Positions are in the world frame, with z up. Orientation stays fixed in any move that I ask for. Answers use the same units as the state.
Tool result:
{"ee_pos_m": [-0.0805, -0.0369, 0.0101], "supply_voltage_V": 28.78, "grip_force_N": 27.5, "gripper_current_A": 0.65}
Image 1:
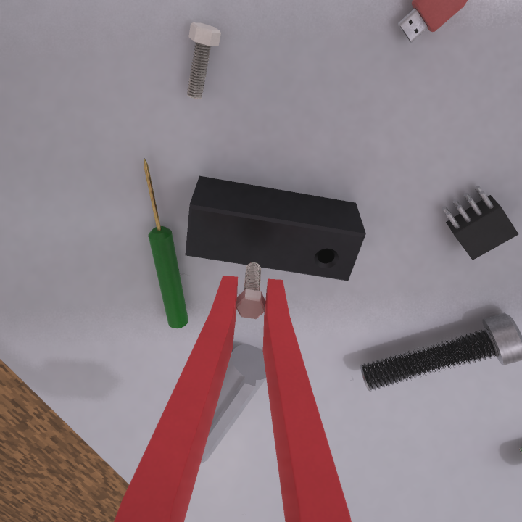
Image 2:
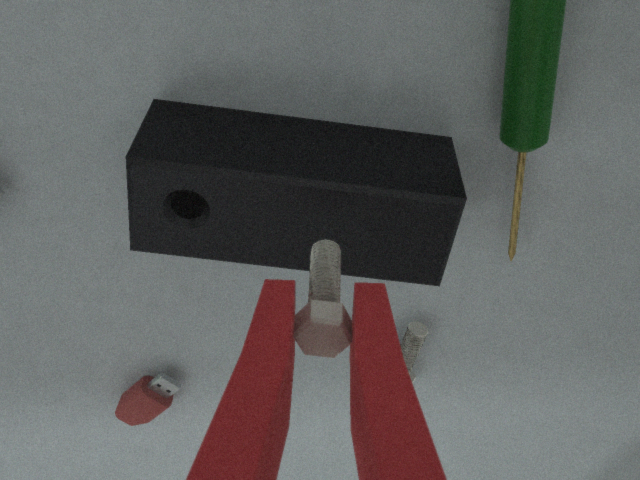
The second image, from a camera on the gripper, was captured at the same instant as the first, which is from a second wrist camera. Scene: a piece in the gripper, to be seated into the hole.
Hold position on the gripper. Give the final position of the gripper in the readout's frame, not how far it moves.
[-0.0805, -0.0369, 0.0101]
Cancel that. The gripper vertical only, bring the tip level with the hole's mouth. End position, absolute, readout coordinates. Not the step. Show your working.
Now at [-0.0805, -0.0369, 0.0101]
Move by [0.0000, 0.0000, -0.0114]
x: -0.0805 + 0.0000 = -0.0805
y: -0.0369 + 0.0000 = -0.0369
z: 0.0101 - 0.0114 = -0.0013
Final answer: [-0.0805, -0.0369, -0.0013]
